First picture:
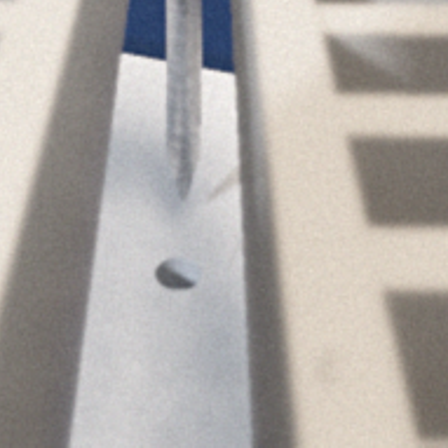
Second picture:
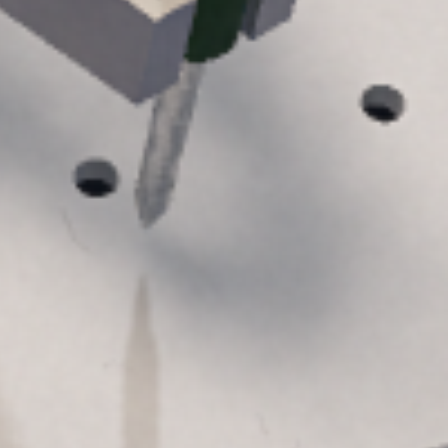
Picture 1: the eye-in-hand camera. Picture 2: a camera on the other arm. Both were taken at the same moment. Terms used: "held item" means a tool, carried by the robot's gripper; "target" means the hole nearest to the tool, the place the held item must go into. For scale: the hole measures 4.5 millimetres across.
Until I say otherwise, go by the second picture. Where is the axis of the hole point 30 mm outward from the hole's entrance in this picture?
(118,4)
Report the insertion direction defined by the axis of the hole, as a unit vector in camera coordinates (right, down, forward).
[-0.01, 0.55, 0.84]
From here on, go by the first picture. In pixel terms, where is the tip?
(183,200)
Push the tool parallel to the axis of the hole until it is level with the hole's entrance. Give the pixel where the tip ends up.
(182,218)
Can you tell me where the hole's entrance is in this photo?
(178,273)
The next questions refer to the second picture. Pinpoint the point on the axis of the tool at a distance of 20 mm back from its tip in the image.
(171,117)
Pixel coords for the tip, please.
(145,227)
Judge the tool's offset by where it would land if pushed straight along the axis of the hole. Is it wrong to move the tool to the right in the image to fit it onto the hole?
Yes
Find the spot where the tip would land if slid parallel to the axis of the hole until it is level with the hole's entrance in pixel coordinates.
(143,238)
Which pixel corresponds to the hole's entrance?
(96,178)
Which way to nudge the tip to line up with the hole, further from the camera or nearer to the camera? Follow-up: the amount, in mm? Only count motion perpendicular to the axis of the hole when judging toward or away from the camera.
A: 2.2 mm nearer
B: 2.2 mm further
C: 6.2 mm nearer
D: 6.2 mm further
D
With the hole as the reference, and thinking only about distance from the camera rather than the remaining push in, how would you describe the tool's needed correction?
Further from the camera
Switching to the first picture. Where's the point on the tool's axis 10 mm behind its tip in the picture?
(183,112)
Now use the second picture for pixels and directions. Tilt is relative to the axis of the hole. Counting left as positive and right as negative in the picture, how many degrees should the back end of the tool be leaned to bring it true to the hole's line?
2°
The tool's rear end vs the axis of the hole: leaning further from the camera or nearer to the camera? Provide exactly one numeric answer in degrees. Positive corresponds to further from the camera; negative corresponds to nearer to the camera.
0
